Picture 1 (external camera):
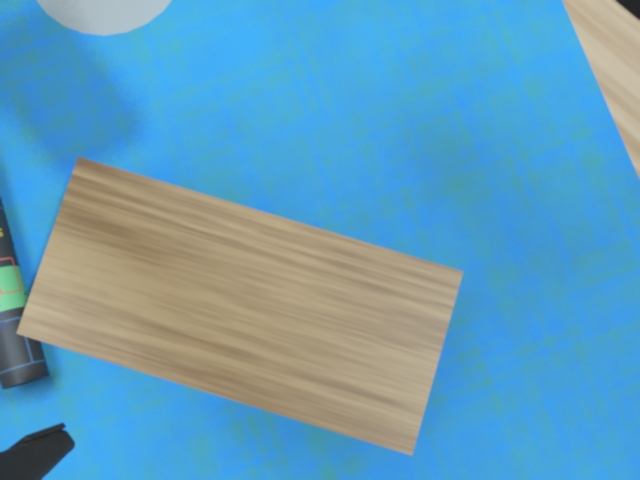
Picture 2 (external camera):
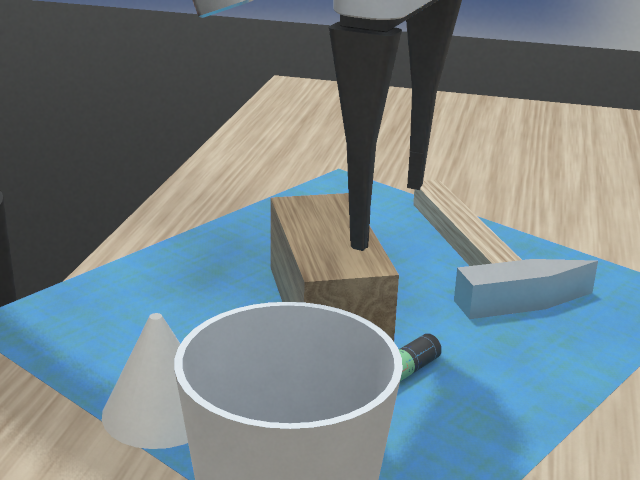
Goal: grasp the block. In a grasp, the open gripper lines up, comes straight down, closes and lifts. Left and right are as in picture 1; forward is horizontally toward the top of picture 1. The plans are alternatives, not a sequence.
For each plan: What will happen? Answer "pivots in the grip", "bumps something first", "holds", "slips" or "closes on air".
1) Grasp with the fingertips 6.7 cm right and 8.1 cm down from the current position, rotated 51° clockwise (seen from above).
holds
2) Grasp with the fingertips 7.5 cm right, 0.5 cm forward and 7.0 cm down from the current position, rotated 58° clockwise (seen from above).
holds
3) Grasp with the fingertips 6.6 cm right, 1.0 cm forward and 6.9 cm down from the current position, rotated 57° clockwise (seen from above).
holds
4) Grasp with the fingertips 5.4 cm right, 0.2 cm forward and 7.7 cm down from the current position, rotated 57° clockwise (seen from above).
holds
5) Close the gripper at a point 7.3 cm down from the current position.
slips
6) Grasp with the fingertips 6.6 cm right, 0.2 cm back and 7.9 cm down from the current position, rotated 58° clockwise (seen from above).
holds
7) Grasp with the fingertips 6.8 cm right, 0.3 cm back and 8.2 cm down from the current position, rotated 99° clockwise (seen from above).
bumps something first
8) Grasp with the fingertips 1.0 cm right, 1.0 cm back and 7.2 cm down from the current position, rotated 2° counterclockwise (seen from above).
slips
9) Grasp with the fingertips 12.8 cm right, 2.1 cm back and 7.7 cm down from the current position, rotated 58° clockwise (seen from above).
slips
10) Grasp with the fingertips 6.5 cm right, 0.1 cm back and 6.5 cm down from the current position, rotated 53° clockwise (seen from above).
holds
